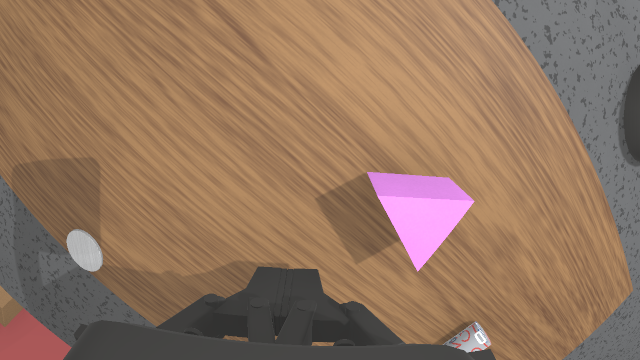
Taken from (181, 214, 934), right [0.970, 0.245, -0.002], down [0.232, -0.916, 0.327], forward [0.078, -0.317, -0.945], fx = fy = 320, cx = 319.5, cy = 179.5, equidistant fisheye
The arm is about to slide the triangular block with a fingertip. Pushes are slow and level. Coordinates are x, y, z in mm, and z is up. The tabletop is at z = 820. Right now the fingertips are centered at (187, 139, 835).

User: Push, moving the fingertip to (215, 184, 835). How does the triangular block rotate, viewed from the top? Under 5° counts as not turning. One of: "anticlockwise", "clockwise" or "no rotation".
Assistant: clockwise
